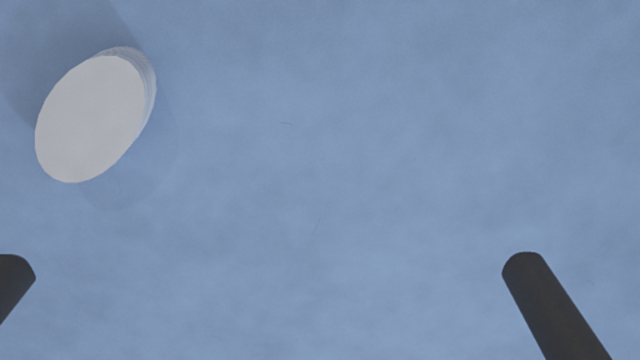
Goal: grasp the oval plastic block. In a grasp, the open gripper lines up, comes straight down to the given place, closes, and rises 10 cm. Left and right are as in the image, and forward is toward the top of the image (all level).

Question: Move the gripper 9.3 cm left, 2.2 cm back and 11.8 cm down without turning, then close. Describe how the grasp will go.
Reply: It's held firmly, and lifts cleanly.
